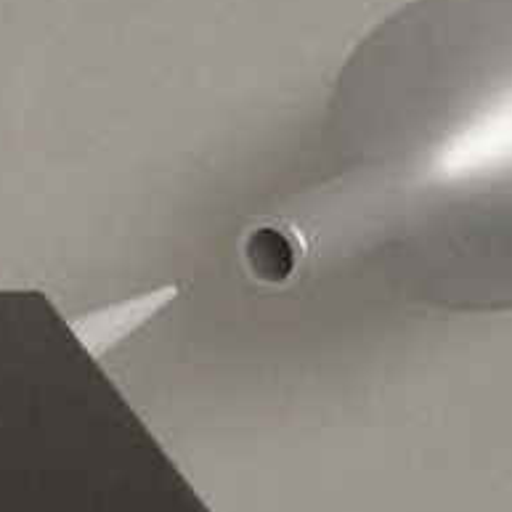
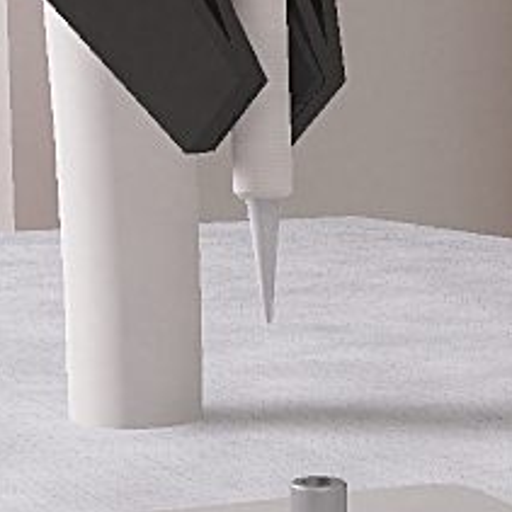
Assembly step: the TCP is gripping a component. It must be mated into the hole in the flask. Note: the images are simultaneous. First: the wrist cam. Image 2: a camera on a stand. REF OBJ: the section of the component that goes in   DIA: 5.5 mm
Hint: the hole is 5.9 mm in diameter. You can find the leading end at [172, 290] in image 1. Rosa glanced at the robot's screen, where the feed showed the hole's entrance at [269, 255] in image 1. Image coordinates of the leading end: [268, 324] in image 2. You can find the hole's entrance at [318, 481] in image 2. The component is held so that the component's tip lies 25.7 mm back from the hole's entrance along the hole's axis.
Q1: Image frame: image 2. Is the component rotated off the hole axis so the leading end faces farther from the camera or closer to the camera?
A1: closer
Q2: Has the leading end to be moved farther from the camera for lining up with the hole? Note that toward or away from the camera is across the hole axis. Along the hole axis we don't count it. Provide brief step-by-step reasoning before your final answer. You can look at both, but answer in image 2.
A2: Image 2: leading end at [268, 324], hole at [318, 481]
Image 1: leading end at [172, 290], hole at [269, 255]
Let g be the gap along the axis, d the offset away from image 2's camera, and s the offset to the right in image 2
s ≈ -8.0 mm
In image 2 it looks 25.2 mm out along the axis: 0.97 g + 0.23 d = 25.2
In image 1 it looks -1.0 mm across the axis (down is positive): 0.96 d + 0.29 s = -1.0
Solving: g = 25.7 mm, d = 1.4 mm
Answer: no
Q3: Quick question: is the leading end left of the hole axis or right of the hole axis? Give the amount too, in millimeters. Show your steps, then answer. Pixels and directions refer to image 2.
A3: Leading end at [268, 324], hole at [318, 481]
Gap along the axis ≈ 25.7 mm
Pushed straight in, it lands at [269, 479]
Its miss has a component of 49.4 px left
Scale that way ≈ 6.14 px/mm
Offset = 49.4 / 6.14 = 8.0 mm
Answer: left, 8.0 mm
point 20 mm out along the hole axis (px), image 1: [155, 311]
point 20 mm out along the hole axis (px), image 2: [318, 360]
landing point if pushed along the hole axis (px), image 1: [321, 217]
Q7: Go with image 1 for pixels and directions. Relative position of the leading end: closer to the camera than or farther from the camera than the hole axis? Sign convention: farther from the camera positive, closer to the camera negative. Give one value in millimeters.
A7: -8.1
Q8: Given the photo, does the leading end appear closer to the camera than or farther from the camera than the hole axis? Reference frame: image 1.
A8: closer
